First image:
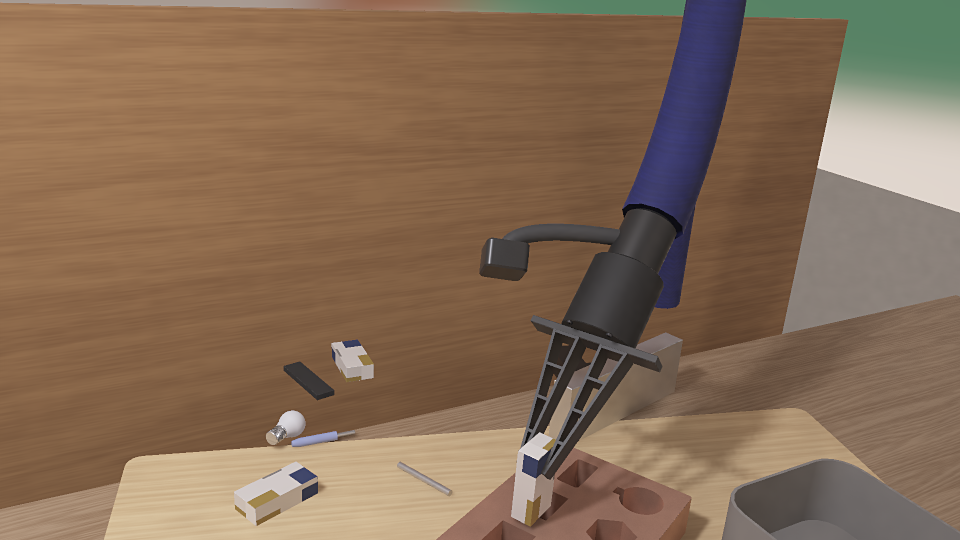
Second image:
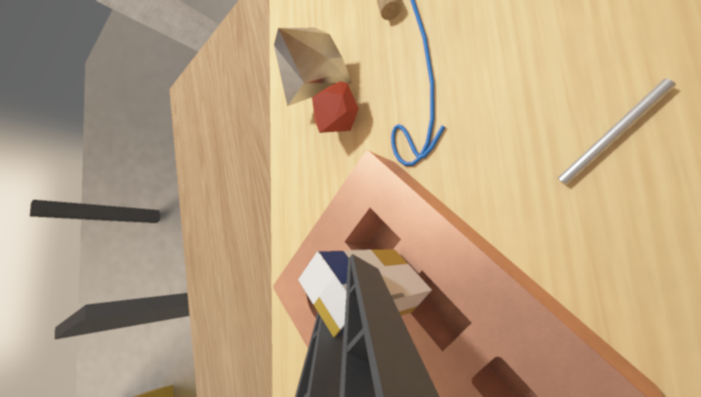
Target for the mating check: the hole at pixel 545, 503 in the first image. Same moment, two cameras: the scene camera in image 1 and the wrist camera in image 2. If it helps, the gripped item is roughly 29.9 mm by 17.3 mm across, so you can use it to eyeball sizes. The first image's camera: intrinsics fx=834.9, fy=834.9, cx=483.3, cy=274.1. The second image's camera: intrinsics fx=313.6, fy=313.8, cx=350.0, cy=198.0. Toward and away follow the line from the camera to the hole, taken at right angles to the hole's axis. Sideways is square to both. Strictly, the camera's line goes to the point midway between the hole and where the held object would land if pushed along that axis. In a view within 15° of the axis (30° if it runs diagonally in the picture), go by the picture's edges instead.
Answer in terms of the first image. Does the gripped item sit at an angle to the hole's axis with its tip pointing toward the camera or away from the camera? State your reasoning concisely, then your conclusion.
If it were straight, the gripped item would be seen about 53° from end-on
It's seen about 50° from end-on
Its rear end leans 53 - 50 = 3° toward the camera, so its tip points away from the camera
Answer: Away
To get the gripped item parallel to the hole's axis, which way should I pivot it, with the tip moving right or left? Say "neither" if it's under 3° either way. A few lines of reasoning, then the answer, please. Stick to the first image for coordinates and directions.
Tip at (531, 511)
50 mm back along its center line: (537, 458)
If it were straight, that would be at (536, 456)
The difference has a component of 1.2 px right
At about 1.35 px/mm, that's 1.2 / 1.35 = 0.9 mm
Its rear end leans asin(0.9 / 50) = 1° that way, so its tip points left
Answer: neither
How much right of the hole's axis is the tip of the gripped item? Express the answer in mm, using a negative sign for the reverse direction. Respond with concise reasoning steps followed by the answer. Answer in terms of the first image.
Tip at (531, 511), hole at (545, 503)
Gap along the axis ≈ 4.3 mm
Pushed straight in, it lands at (530, 516)
Its miss has a component of 13.3 px left
Scale that way ≈ 1.29 px/mm
Offset = 13.3 / 1.29 = 10.3 mm
Answer: -10.3
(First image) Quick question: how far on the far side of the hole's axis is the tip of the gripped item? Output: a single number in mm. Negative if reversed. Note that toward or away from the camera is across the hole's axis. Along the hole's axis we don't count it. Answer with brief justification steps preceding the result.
The first image: tip at (531, 511), hole at (545, 503)
The second image: tip at (403, 279), hole at (431, 309)
Let g be the gap along the axis, d the offset away from the first image's camera, and s the offset to the right in the first image
s ≈ -10.3 mm
In the first image it looks -7.2 mm out along the axis: 0.8 g + 0.6 d + 0.01 s = -7.2
In the second image it looks 7.6 mm out along the axis: 0.42 g - 0.68 d + 0.6 s = 7.6
Solving: g = 4.3 mm, d = -17.6 mm
Answer: -17.6
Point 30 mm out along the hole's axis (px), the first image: (548, 471)
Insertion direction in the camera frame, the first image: [-0.06, 0.93, 0.37]
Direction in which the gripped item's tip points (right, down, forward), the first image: [-0.07, 0.91, 0.42]
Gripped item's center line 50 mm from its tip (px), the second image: (344, 289)
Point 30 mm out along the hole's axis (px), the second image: (405, 319)
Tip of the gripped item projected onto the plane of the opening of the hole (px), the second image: (406, 279)
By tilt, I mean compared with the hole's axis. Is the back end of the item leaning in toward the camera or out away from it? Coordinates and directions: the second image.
away
